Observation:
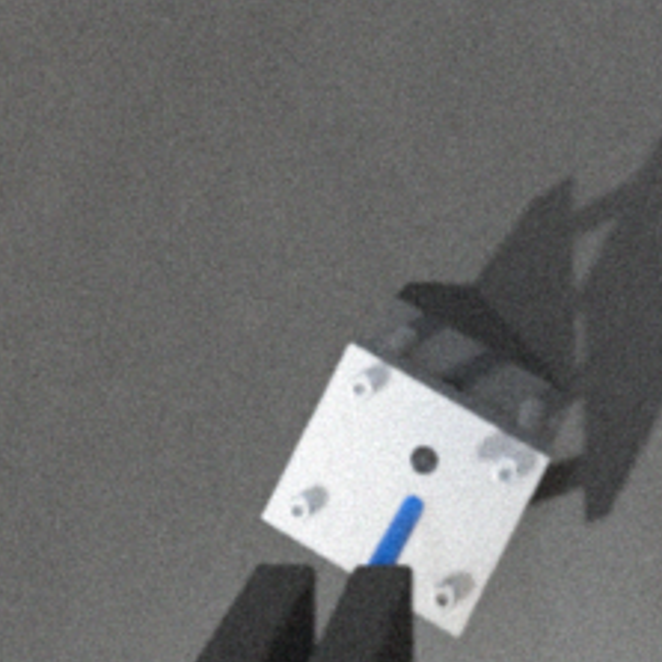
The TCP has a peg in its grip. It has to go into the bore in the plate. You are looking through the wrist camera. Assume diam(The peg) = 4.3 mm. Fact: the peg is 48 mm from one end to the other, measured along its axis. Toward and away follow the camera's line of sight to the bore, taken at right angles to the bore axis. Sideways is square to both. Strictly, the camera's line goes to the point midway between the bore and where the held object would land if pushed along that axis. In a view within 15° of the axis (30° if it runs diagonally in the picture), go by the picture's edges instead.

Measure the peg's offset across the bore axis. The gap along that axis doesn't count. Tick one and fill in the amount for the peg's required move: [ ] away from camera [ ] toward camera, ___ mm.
Toward camera, 4 mm
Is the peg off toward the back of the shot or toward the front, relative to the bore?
Toward the back
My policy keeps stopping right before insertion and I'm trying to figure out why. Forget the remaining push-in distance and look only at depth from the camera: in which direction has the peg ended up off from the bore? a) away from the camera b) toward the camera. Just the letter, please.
a
